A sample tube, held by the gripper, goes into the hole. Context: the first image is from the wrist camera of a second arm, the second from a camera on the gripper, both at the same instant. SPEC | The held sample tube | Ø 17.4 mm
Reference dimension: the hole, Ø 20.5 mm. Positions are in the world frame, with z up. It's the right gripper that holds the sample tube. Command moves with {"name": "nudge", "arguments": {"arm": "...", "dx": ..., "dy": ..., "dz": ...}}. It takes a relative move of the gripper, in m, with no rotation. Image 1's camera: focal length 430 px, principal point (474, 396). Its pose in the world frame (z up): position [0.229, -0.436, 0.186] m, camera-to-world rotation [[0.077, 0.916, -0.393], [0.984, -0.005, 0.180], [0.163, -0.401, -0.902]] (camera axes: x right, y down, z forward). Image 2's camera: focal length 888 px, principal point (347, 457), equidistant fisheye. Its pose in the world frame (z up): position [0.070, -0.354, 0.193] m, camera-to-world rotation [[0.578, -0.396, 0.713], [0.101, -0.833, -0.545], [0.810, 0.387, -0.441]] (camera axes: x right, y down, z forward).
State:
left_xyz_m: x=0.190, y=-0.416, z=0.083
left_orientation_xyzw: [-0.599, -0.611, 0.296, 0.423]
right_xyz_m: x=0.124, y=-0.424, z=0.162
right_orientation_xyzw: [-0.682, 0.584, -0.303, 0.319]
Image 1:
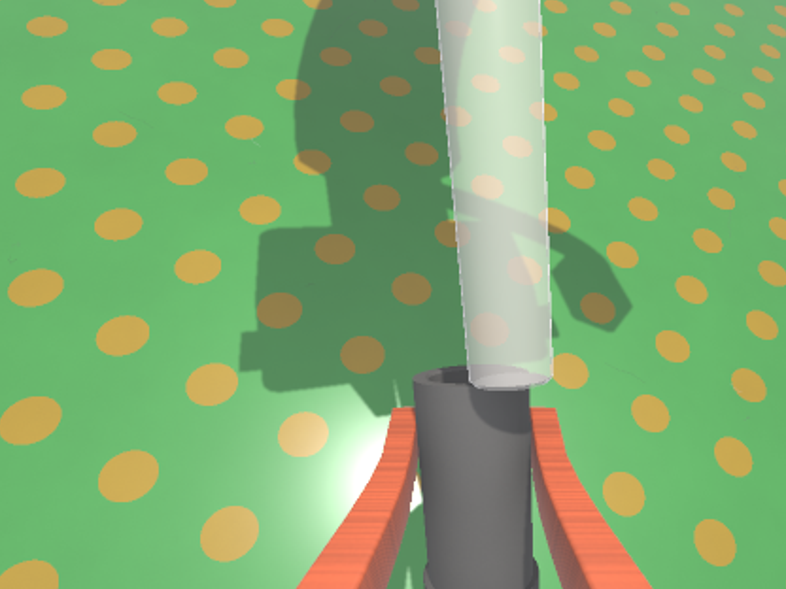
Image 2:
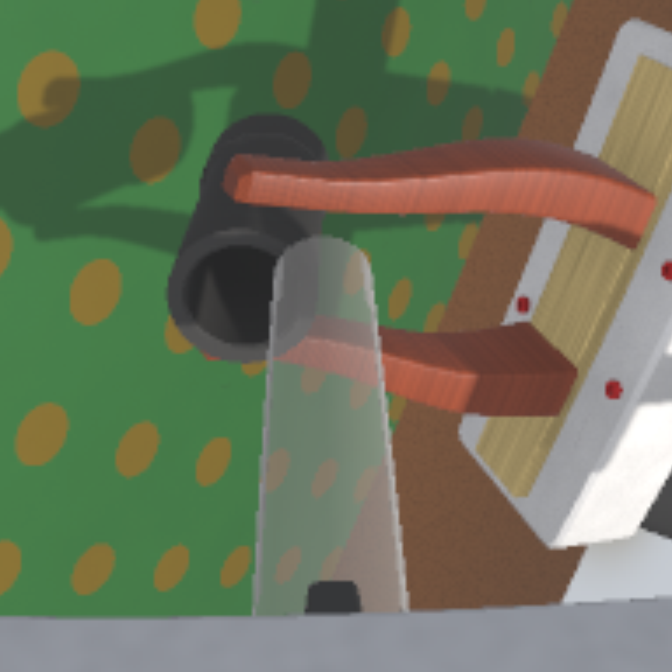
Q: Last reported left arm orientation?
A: [-0.599, -0.611, 0.296, 0.423]

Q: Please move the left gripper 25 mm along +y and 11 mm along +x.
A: {"name": "nudge", "arguments": {"arm": "left", "dx": 0.011, "dy": 0.025, "dz": 0.000}}
